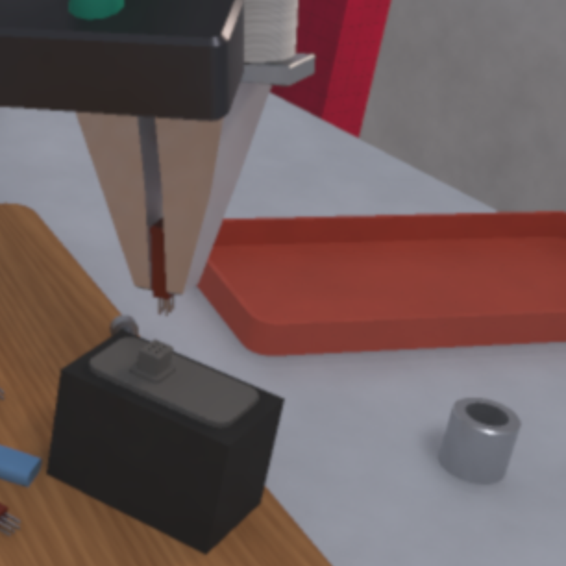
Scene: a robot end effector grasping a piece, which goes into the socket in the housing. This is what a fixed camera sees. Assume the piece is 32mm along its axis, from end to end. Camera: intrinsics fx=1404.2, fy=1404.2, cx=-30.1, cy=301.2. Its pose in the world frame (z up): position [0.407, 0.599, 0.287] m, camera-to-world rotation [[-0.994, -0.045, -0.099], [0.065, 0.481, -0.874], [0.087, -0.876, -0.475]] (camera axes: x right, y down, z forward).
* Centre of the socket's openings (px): (156, 347)
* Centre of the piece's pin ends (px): (166, 311)
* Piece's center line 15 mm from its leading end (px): (165, 270)
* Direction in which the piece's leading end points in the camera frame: [0.08, 0.90, 0.42]
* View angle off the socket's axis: 61°
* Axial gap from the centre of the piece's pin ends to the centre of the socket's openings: 12.4 mm
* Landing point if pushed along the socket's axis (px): (161, 343)
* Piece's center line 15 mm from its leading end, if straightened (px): (173, 272)
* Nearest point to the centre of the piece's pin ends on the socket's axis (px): (162, 315)

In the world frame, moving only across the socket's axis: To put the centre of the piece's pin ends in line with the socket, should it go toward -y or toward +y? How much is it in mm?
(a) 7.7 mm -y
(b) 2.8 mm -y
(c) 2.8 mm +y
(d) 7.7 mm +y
c

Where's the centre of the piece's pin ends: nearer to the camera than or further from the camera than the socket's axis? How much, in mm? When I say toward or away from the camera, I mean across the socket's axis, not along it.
Further, 3.3 mm

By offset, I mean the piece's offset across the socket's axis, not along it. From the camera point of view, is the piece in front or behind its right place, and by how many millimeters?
Behind, 3.3 mm

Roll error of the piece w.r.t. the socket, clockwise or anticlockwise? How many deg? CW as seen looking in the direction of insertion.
Hard to tell from this view: probably between 18° clockwise and 31° anticlockwise. A closer look or another angle would help.

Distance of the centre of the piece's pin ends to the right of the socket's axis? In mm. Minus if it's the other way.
1.2

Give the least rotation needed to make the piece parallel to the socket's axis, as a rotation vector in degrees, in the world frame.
[-4, -10, 0]

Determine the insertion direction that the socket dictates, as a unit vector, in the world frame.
[0.00, 0.00, -1.00]

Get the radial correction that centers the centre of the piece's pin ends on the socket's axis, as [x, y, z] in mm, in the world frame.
[2.0, 2.8, 0.0]

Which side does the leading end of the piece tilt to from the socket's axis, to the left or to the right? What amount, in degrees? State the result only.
Right, 10°

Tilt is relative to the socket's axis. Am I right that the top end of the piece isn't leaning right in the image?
Yes
